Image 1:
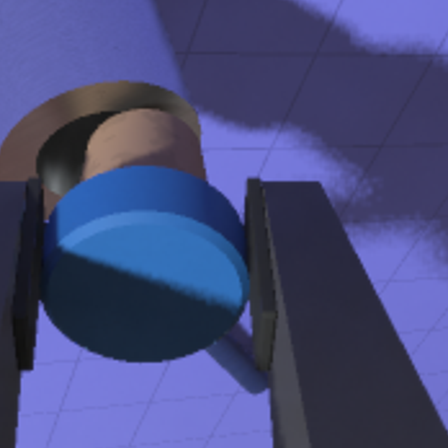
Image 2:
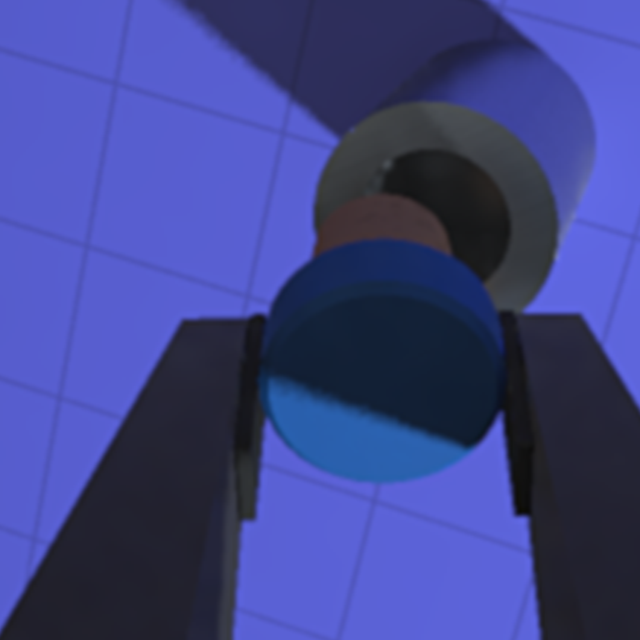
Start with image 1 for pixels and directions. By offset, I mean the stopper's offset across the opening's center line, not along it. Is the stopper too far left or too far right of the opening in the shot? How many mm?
Right, 6 mm
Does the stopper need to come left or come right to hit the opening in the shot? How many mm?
Left, 6 mm
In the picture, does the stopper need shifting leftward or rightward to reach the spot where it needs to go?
It needs shifting leftward.
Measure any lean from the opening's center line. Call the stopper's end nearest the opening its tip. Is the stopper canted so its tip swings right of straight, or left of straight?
Right
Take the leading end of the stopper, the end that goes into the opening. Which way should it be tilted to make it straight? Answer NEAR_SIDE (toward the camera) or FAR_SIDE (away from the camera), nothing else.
NEAR_SIDE
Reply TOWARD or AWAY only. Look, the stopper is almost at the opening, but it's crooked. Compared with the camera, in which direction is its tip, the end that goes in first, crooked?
AWAY
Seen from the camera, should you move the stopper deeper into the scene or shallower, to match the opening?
Deeper
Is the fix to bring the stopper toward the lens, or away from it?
Away from the lens, 2 mm.
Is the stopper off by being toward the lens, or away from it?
Toward the lens, 2 mm.
